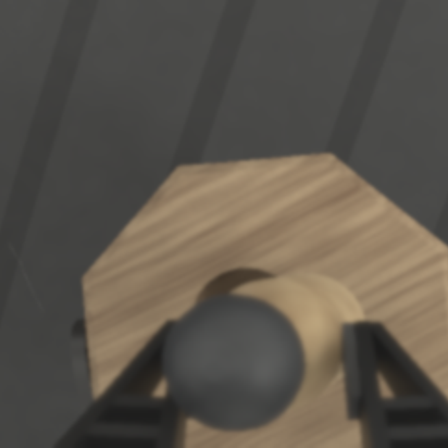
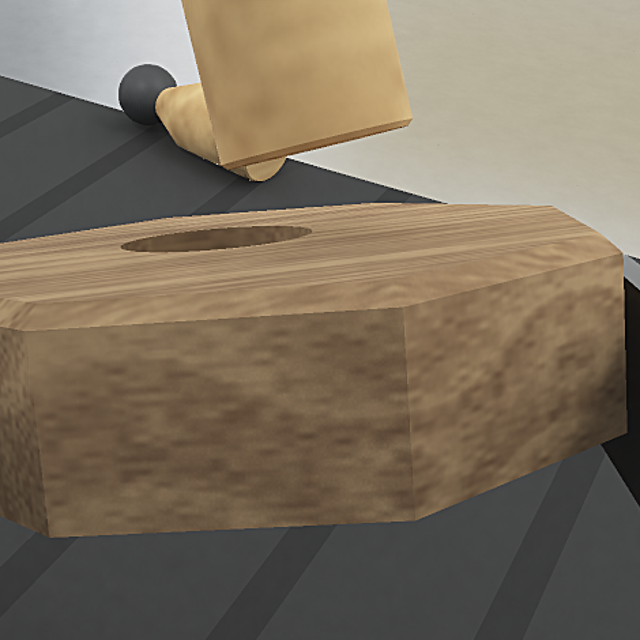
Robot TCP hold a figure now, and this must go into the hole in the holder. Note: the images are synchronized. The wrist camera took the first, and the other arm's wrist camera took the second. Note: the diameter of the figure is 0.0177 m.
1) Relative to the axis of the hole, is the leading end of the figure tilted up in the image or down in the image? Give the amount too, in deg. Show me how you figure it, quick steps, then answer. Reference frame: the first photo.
Leading end at (308, 330)
50 mm back along its center line: (215, 370)
If it were straight, that would be at (294, 388)
The difference has a component of 15.3 px up in the image
At about 9.21 px/mm, that's 15.3 / 9.21 = 1.7 mm
Its tail end leans asin(1.7 / 50) = 2° that way, so its leading end points down in the image
Answer: Down, 2°

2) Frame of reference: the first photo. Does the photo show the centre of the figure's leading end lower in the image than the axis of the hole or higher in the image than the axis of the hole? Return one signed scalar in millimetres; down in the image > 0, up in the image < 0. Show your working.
Leading end at (308, 330), hole at (246, 322)
Gap along the axis ≈ 7.6 mm
Pushed straight in, it lands at (309, 324)
Its miss has a component of 1.7 px down in the image
Scale that way ≈ 6.08 px/mm
Offset = 1.7 / 6.08 = 0.3 mm
Answer: 0.3

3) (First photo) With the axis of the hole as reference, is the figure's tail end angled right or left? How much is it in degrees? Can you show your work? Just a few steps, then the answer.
Leading end at (308, 330)
50 mm back along its center line: (215, 370)
If it were straight, that would be at (294, 388)
The difference has a component of 79.5 px left
At about 9.66 px/mm, that's 79.5 / 9.66 = 8.2 mm
Its tail end leans asin(8.2 / 50) = 9° that way, so its leading end points right
Answer: Left, 9°

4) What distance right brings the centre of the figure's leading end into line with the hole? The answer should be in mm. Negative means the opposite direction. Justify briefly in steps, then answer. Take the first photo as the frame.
Leading end at (308, 330), hole at (246, 322)
Gap along the axis ≈ 7.6 mm
Pushed straight in, it lands at (309, 324)
Its miss has a component of 63.2 px right
Scale that way ≈ 6.28 px/mm
Offset = 63.2 / 6.28 = 10.1 mm
Answer: -10.1
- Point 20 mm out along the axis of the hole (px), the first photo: (233, 338)
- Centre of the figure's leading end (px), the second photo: (317, 147)
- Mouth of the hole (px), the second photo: (216, 238)
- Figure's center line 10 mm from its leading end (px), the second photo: (291, 37)
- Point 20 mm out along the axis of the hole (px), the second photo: (197, 17)
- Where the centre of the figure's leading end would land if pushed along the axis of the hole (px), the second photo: (323, 232)

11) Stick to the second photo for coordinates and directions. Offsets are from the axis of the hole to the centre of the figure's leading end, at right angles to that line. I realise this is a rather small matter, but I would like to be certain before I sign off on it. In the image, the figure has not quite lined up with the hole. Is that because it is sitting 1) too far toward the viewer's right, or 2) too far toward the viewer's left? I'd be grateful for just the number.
1

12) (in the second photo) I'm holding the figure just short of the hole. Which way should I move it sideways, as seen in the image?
Left.

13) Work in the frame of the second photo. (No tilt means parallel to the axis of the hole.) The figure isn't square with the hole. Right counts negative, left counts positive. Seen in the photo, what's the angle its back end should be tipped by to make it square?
-9°

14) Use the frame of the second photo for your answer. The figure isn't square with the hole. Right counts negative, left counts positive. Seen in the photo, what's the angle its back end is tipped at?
9°
